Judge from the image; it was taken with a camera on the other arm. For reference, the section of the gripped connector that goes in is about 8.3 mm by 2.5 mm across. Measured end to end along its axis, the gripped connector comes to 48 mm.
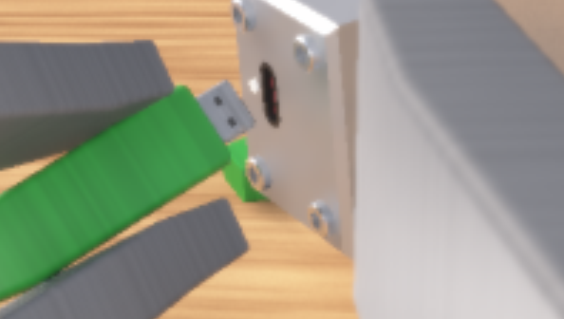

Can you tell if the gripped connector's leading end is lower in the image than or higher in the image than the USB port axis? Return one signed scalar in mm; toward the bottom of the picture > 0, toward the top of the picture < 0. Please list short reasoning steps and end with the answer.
Leading end at (240, 102), USB port at (269, 94)
Gap along the axis ≈ 4.7 mm
Pushed straight in, it lands at (267, 93)
Its miss has a component of 2.1 px toward the top of the picture
Scale that way ≈ 6.72 px/mm
Offset = 2.1 / 6.72 = 0.3 mm
Answer: -0.3
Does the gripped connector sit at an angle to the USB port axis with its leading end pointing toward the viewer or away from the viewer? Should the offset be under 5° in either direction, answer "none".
none
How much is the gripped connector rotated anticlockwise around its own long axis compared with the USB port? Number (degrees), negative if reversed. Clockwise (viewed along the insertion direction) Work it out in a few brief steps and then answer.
Across its leading end, its midline runs from (225, 79) to (255, 125)
Matched to the USB port, that would run from (233, 80) to (247, 124)
So it's rolled about 37° anticlockwise
Answer: +37
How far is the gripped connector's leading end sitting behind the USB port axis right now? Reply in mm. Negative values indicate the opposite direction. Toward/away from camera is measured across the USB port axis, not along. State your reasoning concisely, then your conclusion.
Leading end at (240, 102), USB port at (269, 94)
Gap along the axis ≈ 4.7 mm
Pushed straight in, it lands at (267, 93)
Its miss has a component of 2.1 px away from the viewer
Scale that way ≈ 2.88 px/mm
Offset = 2.1 / 2.88 = 0.7 mm
Answer: +0.7
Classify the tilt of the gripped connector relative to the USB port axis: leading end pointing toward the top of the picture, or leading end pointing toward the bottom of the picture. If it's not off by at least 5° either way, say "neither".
Up
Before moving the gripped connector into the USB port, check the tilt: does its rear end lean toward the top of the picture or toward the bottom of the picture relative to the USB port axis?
Down
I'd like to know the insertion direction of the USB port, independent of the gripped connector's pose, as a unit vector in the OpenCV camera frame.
[0.89, -0.27, 0.37]
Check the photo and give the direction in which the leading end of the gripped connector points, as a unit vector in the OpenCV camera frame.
[0.82, -0.47, 0.33]
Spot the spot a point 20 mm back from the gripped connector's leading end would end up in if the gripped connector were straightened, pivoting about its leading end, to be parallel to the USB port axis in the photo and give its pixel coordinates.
(121, 142)
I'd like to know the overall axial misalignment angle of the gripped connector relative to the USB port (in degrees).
13°
